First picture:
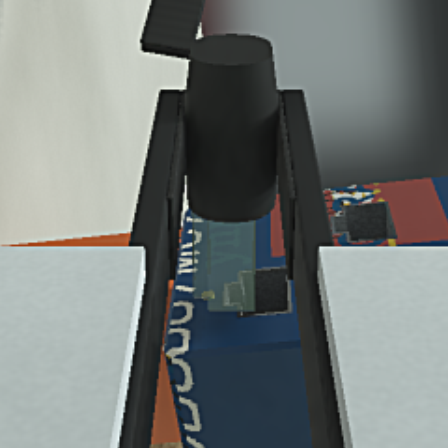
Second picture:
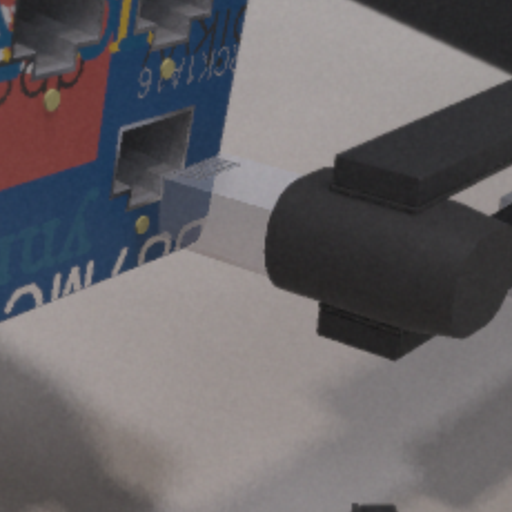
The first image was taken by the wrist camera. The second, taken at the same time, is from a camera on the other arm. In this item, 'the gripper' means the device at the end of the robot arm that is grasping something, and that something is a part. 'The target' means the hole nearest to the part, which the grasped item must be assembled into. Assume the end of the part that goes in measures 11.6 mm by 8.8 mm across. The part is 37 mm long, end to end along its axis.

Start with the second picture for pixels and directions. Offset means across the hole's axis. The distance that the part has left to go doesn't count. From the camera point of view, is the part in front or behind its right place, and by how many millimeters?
Behind, 5.5 mm
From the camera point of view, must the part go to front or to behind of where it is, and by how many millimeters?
To front, 5.5 mm
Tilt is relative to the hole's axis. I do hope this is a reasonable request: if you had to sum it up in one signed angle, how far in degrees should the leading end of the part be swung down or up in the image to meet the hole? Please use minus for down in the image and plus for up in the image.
+7°
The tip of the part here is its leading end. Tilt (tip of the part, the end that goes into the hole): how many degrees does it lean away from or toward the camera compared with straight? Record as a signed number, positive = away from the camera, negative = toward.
3°
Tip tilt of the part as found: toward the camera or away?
As found, the tip is tilted 3° away from the camera.
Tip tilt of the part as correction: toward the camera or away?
As correction, the tip should be tilted 3° toward the camera.
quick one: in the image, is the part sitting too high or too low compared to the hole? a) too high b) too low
b
